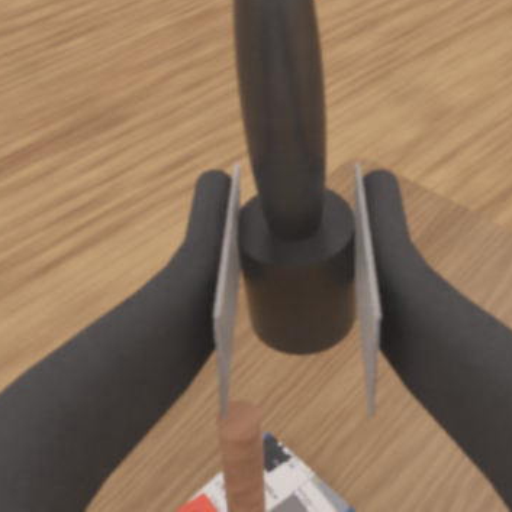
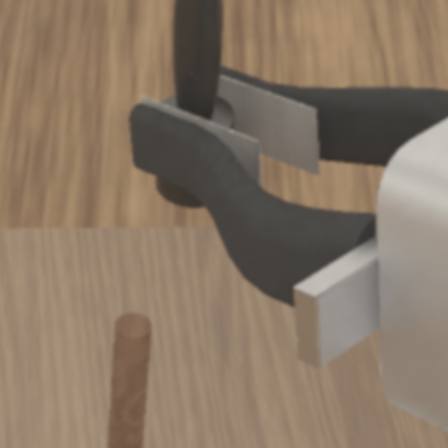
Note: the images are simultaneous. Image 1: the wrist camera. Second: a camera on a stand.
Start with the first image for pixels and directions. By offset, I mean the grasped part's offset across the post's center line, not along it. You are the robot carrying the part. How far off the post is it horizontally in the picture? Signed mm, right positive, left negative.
+12.3 mm
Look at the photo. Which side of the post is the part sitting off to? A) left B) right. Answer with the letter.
B
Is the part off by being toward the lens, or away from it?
Toward the lens, 5.1 mm.
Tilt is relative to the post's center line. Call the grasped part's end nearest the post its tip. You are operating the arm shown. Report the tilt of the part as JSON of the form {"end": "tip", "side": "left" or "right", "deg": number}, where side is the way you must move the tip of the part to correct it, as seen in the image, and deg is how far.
{"end": "tip", "side": "left", "deg": 4}
